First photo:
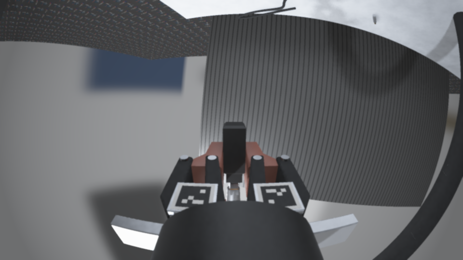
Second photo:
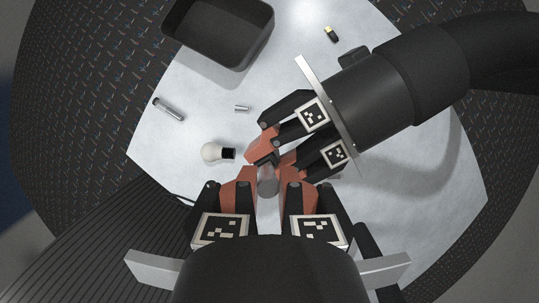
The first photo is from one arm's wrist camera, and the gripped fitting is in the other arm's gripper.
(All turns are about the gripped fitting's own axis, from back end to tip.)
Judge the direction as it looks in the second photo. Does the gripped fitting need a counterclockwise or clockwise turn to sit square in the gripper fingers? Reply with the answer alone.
Clockwise
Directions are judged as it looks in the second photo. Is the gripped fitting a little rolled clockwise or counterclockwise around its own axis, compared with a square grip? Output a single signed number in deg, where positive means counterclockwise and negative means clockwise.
31
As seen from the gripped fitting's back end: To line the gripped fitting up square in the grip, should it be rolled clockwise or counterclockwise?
Clockwise
